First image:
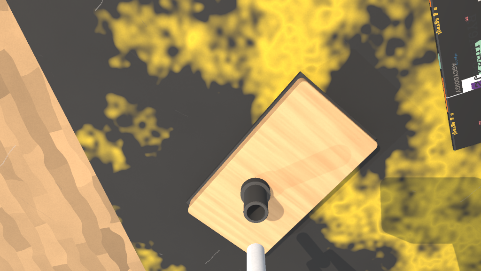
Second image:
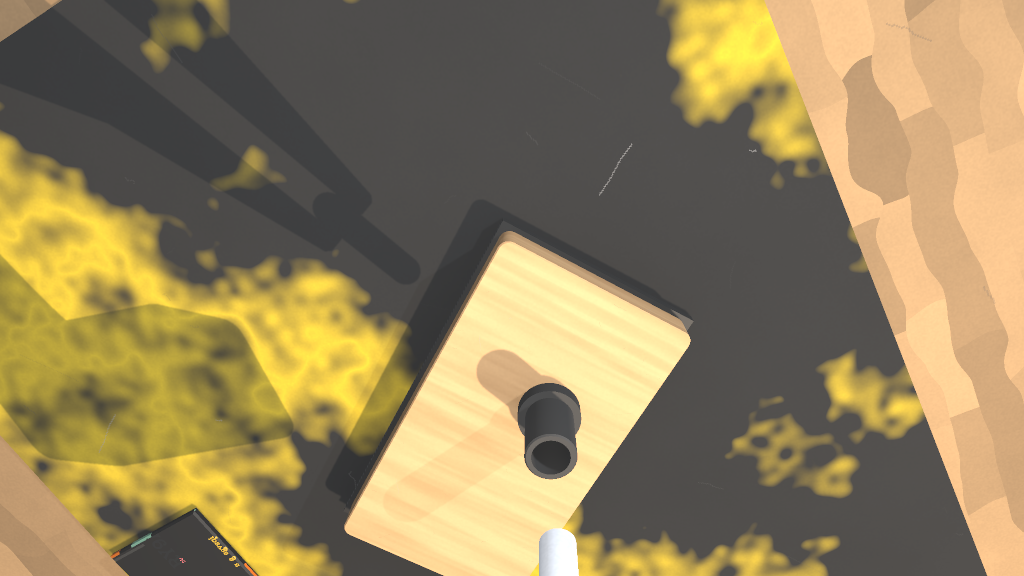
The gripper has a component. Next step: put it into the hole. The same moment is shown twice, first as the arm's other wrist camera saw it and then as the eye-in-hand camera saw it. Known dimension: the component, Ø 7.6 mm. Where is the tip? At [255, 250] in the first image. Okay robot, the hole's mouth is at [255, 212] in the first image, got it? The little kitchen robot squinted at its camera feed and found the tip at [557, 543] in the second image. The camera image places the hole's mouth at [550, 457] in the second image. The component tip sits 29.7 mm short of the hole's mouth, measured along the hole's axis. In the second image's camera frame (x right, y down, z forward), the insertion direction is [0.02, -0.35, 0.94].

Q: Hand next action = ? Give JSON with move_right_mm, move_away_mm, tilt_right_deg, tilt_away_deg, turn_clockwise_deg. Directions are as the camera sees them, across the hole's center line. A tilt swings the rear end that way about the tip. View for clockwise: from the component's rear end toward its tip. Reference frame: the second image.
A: {"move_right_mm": -0.7, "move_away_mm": -0.5, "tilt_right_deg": 0, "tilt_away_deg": 0, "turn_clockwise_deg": 0}
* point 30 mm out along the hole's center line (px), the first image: [257, 252]
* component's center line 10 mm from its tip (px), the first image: [256, 267]
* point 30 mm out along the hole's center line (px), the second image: [554, 542]
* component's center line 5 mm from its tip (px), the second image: [558, 560]
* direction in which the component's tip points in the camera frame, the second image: [0.02, -0.35, 0.94]
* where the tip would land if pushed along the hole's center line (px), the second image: [553, 459]
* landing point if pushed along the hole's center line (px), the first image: [254, 211]
